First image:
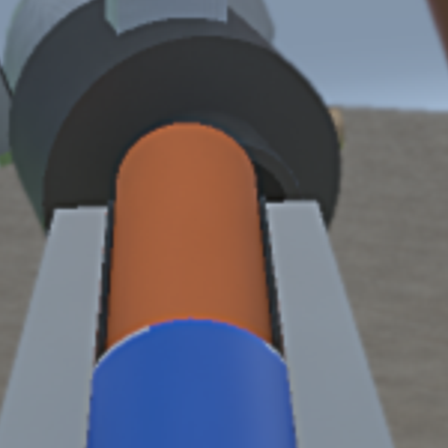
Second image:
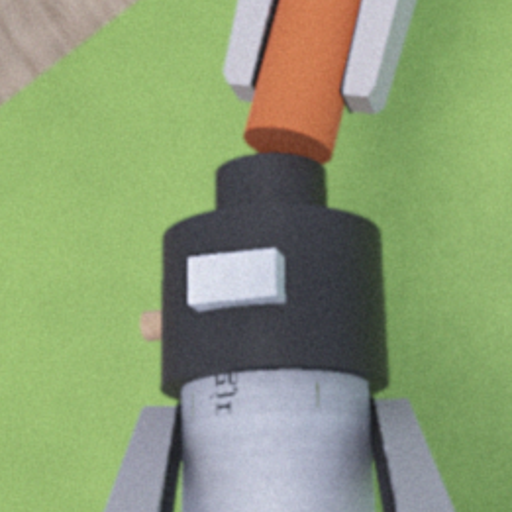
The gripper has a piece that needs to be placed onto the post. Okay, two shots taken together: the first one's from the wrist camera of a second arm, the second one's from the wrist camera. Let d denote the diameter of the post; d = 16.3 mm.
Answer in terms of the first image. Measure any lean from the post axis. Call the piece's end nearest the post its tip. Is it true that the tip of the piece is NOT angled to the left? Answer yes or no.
yes
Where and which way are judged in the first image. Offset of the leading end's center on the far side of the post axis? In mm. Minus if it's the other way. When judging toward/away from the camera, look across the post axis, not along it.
6.2
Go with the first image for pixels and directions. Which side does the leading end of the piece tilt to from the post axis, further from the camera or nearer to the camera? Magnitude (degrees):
Nearer, 4°
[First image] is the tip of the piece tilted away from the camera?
no
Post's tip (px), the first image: (186, 187)
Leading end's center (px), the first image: (223, 222)
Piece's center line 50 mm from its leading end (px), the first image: (130, 97)
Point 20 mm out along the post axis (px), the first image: (184, 119)
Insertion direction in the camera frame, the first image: [0.04, 0.29, -0.96]
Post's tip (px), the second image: (287, 146)
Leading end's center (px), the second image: (270, 172)
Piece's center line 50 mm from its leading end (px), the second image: (277, 449)
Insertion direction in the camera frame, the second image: [0.22, -0.92, 0.33]
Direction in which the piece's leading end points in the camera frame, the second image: [-0.04, -0.94, 0.33]
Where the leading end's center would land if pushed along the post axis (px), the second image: (274, 158)
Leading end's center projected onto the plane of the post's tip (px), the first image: (224, 233)
